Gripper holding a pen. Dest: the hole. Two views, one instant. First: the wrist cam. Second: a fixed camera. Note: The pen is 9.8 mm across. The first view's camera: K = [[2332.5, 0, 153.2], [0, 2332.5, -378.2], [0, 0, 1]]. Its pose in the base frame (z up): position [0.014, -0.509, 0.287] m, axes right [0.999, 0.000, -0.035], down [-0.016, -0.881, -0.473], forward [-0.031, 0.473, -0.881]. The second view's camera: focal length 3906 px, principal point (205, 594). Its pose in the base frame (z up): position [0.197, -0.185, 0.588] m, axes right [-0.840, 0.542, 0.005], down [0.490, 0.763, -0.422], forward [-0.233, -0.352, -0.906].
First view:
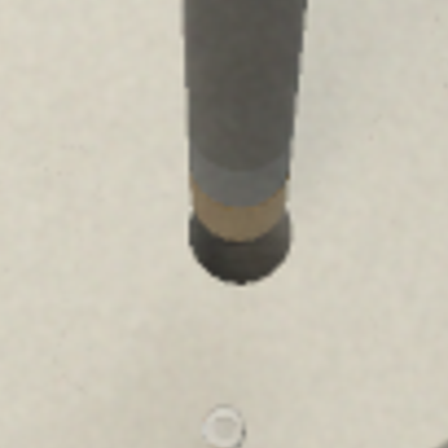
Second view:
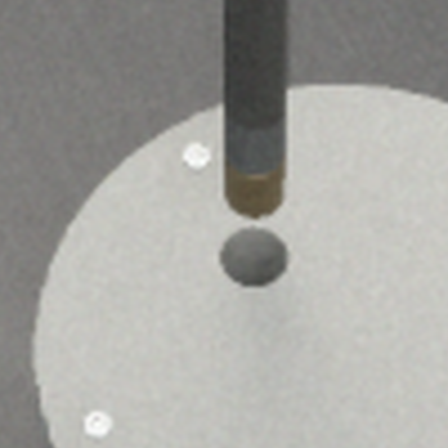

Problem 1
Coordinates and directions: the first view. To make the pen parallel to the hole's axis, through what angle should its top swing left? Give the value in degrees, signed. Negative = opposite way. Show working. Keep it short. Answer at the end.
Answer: Lower end at (238, 194)
50 mm back along its center line: (243, 41)
If it were straight, that would be at (236, 39)
The difference has a component of 6.2 px right
At about 12.12 px/mm, that's 6.2 / 12.12 = 0.5 mm
Its top leans asin(0.5 / 50) = 1° that way, so its lower end points left
So: +1
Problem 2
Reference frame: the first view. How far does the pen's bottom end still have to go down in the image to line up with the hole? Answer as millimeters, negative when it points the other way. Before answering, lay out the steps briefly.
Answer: Lower end at (238, 194), hole at (240, 231)
Gap along the axis ≈ 18.6 mm
Pushed straight in, it lands at (239, 238)
Its miss has a component of 6.5 px down in the image
Scale that way ≈ 9.26 px/mm
Offset = 6.5 / 9.26 = 0.7 mm
So: -0.7
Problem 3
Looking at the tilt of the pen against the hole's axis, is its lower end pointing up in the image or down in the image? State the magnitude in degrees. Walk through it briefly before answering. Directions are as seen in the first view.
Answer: Lower end at (238, 194)
50 mm back along its center line: (243, 41)
If it were straight, that would be at (236, 39)
The difference has a component of 2.5 px down in the image
At about 11.7 px/mm, that's 2.5 / 11.7 = 0.2 mm
Its top leans asin(0.2 / 50) = 0° that way
So: 0 deg
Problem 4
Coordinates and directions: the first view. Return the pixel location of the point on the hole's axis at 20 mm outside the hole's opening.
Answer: (239, 183)
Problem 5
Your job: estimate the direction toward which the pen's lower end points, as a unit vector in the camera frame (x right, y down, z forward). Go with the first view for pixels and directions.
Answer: [0.02, 0.47, 0.88]
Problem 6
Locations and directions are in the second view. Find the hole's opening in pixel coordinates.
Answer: (254, 257)
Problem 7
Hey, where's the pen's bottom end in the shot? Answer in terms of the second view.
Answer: (254, 195)
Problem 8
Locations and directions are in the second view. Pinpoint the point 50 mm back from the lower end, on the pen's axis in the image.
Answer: (256, 21)
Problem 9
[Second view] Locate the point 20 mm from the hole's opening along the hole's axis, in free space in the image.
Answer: (256, 194)
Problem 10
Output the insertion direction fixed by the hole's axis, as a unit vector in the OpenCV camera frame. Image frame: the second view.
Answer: [-0.01, 0.42, 0.91]
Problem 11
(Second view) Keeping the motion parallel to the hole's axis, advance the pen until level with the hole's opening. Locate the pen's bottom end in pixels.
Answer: (252, 253)
